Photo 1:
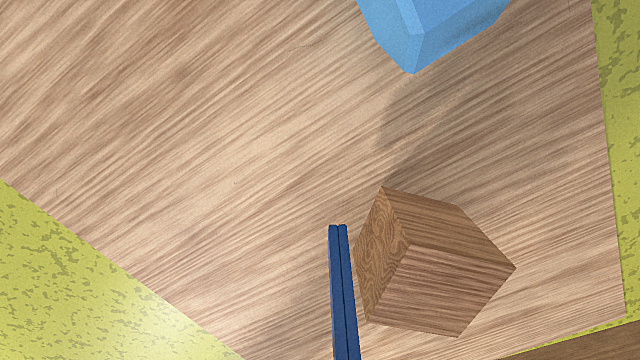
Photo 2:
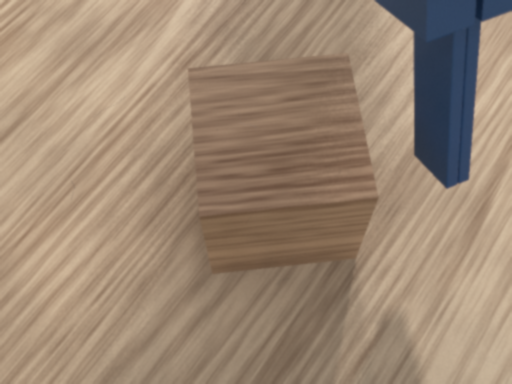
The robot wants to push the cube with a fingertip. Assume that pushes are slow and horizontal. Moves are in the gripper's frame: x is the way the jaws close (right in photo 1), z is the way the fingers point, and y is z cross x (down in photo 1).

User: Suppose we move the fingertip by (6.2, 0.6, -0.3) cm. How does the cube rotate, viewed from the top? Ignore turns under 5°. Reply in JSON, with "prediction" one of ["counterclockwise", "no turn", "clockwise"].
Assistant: {"prediction": "clockwise"}
